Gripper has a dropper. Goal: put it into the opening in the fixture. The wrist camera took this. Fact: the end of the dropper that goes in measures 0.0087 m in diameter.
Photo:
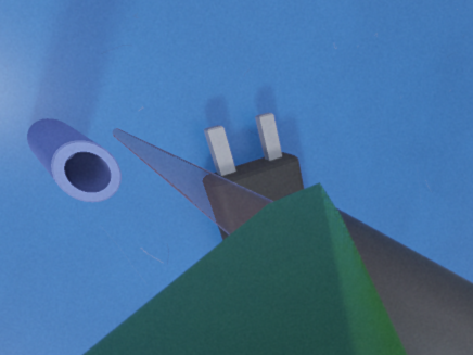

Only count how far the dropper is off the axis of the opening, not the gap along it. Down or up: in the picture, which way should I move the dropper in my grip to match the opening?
down
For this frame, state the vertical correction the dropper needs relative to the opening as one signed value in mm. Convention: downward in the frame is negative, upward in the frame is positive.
-11.8 mm
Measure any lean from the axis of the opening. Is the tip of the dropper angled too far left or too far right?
Too far left
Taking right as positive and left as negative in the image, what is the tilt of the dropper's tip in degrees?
-9°
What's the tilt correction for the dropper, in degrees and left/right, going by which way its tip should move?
9° right
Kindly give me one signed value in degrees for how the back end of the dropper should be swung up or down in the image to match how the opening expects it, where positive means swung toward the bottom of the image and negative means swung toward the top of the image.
-11°
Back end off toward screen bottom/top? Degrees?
Toward screen bottom, 11°
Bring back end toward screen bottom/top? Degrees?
Toward screen top, 11°
